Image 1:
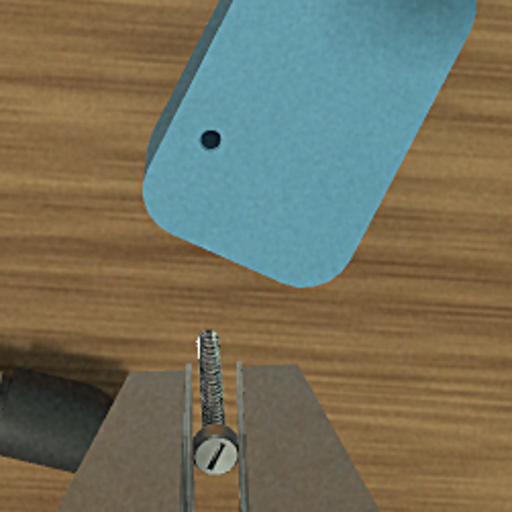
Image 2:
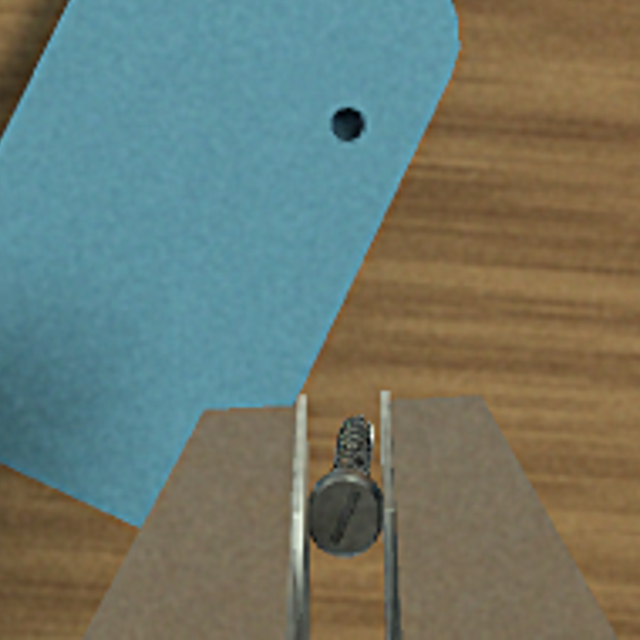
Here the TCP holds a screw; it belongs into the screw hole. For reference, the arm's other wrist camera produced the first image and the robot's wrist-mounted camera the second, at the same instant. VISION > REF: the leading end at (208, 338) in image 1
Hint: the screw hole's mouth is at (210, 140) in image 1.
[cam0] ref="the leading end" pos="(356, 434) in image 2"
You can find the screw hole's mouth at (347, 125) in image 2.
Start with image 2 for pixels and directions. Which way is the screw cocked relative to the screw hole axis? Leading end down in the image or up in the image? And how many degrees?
6.0 degrees down
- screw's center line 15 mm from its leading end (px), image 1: (213, 411)
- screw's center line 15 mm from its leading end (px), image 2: (349, 486)
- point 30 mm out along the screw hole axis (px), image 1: (210, 206)
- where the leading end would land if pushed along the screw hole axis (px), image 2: (350, 170)
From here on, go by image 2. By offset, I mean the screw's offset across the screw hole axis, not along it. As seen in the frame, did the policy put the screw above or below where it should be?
Below
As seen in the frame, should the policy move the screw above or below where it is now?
Above
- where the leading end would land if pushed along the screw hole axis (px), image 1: (209, 114)
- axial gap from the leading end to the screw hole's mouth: 83.5 mm
